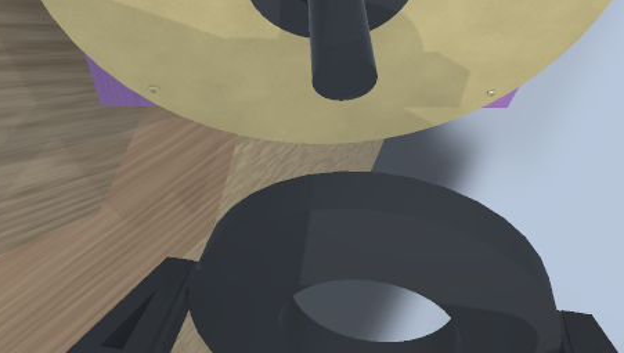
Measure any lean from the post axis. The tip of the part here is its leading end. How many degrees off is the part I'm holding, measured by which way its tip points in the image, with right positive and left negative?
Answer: 12.4°

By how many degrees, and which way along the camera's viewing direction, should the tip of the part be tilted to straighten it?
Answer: 14.6° toward the camera

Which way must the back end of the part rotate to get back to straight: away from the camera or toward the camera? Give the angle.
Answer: Away from the camera, 14.6°

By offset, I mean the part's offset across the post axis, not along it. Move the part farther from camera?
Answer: Yes

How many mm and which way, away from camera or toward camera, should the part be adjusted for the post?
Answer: 6 mm away from the camera.

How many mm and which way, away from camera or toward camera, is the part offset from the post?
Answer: 6 mm toward the camera.
